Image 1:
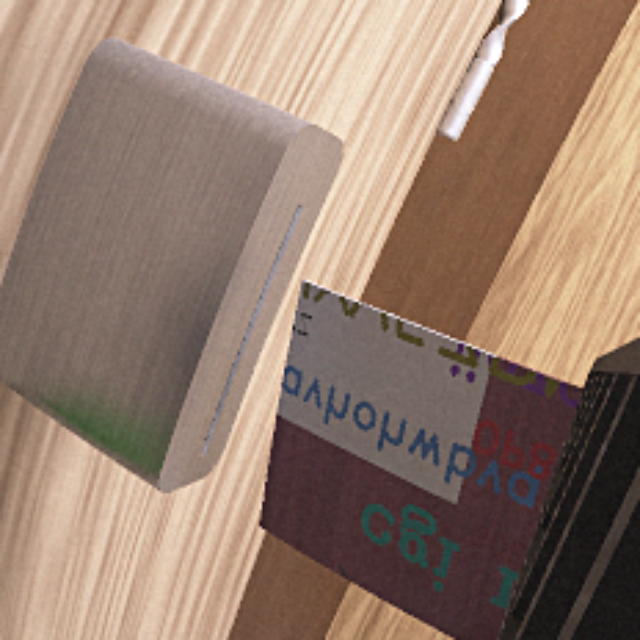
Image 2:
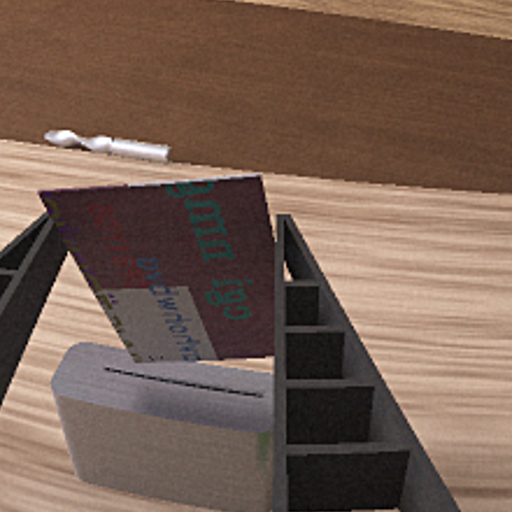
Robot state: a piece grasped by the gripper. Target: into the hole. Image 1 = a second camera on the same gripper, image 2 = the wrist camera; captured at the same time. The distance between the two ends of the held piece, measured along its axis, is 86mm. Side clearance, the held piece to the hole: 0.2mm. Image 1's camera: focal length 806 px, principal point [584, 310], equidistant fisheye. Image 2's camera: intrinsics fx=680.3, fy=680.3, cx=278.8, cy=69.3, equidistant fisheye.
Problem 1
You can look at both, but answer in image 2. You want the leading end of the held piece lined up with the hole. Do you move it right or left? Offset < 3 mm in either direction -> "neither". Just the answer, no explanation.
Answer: left

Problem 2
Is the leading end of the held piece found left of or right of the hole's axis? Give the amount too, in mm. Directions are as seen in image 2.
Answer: right, 12 mm

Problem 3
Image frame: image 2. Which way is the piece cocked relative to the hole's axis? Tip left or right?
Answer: right

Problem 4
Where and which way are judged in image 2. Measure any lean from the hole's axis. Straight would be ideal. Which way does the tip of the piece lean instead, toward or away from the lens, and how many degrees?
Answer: Away from the lens, 15°

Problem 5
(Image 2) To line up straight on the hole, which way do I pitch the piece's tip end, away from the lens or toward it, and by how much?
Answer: Toward the lens, 15°

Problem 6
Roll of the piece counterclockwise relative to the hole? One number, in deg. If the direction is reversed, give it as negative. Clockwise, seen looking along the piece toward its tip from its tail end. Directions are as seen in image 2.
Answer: 9

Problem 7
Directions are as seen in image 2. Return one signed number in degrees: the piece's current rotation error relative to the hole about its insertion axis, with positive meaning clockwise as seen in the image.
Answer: -9
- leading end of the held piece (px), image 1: [278, 409]
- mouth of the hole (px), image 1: [247, 335]
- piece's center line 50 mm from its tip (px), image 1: [485, 512]
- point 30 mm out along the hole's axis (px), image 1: [375, 402]
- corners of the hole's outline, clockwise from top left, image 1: [296, 214], [298, 214], [206, 448], [203, 449]
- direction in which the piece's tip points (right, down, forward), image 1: [-0.89, -0.30, 0.34]
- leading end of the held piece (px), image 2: [215, 359]
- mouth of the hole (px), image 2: [181, 382]
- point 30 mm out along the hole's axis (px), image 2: [176, 317]
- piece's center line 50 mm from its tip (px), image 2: [179, 273]
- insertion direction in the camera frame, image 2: [-0.04, 0.93, 0.37]
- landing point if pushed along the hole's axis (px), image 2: [216, 382]
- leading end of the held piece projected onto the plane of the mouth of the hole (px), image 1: [233, 384]

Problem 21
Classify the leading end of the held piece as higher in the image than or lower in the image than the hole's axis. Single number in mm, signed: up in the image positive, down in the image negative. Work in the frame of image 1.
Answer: -10

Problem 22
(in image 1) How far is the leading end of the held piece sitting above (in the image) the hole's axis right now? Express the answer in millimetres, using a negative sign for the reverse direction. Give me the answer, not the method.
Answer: -10
